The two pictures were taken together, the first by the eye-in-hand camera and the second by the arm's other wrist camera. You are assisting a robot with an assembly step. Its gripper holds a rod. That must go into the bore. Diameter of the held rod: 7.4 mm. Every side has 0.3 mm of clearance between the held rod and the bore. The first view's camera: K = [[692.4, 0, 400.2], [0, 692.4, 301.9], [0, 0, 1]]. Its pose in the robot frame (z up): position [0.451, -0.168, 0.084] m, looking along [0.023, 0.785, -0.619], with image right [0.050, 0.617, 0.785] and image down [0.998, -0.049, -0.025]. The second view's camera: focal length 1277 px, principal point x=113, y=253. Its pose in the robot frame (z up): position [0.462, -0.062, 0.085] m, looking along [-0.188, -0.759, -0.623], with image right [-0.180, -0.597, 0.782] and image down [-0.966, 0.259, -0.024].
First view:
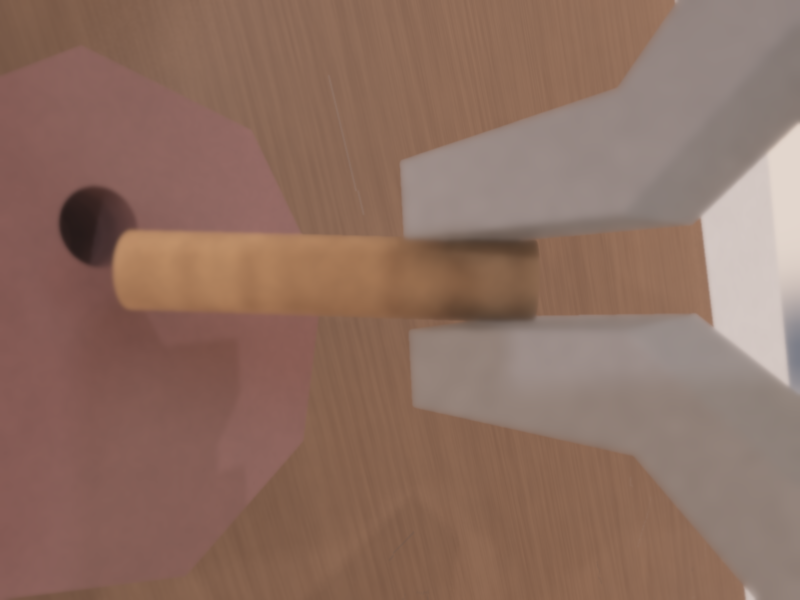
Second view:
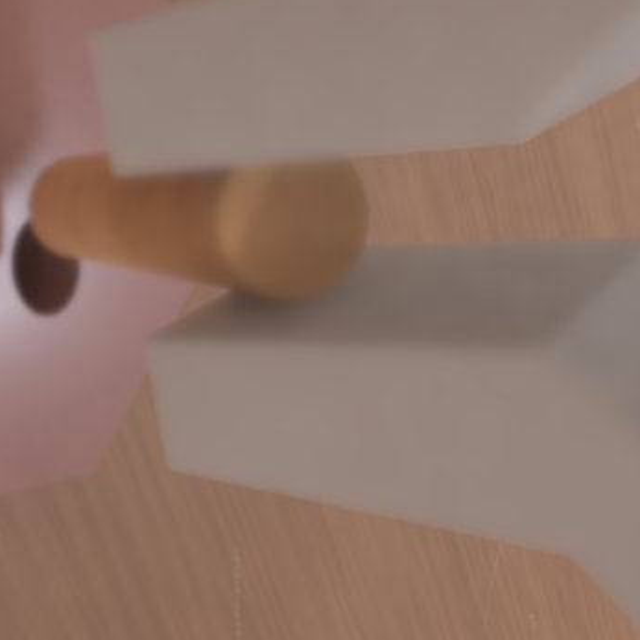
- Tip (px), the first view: x=132, y=269
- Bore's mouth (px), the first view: x=99, y=227
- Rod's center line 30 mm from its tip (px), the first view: x=453, y=279
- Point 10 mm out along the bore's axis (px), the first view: x=158, y=216
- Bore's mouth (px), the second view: x=46, y=264
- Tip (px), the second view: x=77, y=206
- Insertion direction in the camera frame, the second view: [-0.78, 0.02, 0.62]
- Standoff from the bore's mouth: 4.5 mm
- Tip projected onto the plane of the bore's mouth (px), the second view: x=31, y=209
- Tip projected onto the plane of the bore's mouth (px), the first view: x=107, y=272
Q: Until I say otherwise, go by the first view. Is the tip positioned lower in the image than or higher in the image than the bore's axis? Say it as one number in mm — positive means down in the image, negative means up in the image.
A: 4.4
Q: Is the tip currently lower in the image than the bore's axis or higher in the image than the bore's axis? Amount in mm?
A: Lower, 4.4 mm
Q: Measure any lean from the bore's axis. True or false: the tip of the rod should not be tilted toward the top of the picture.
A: True
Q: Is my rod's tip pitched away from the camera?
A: No.
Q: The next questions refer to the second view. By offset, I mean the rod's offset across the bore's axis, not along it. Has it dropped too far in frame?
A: No
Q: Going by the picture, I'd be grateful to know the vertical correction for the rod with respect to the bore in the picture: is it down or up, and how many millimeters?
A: Down, 4.2 mm
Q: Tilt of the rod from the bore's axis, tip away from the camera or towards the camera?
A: Away
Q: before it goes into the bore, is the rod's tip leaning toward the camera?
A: no
